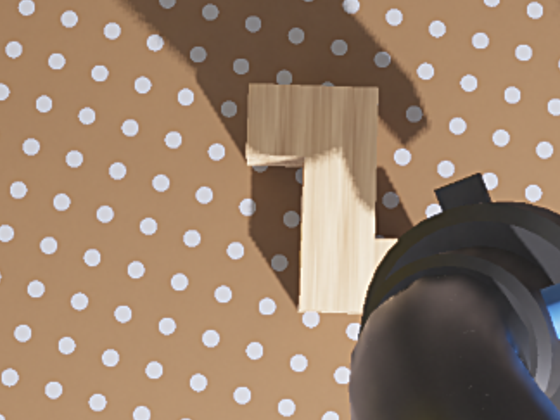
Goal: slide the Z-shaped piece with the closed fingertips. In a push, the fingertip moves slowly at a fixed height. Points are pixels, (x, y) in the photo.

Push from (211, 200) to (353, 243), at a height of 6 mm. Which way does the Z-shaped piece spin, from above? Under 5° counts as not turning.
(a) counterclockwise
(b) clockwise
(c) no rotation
a
